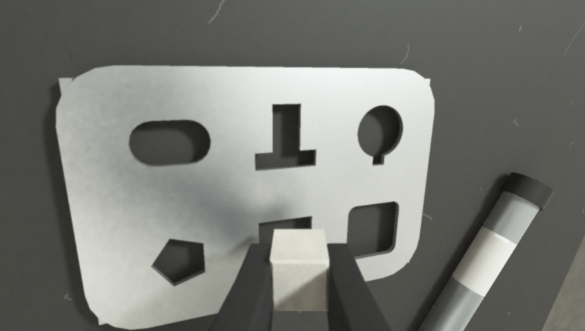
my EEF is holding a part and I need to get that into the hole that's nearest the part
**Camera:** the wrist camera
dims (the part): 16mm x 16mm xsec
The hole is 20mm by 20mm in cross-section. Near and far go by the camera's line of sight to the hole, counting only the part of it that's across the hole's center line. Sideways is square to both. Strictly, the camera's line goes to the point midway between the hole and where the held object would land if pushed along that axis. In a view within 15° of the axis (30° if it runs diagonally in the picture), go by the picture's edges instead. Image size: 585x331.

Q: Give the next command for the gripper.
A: Swing the part's tail end 16.7° to the right and 11.8° further from the camera, pivoting on its leading end. Move the part 3 mm to the left and 3 mm further from the camera. Then guide it straight in.
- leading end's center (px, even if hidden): (299, 250)
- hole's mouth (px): (285, 244)
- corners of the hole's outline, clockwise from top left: (258, 223), (312, 215), (310, 264), (259, 273)
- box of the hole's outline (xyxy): [258, 215, 312, 273]
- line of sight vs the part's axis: 28.4°
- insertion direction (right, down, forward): [-0.33, -0.26, 0.91]
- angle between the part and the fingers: 6.7°
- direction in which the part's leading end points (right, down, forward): [0.01, -0.25, 0.97]
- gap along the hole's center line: 12 mm
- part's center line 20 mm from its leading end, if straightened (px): (324, 284)
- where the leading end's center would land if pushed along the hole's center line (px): (287, 234)
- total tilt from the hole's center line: 20.3°
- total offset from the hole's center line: 4 mm
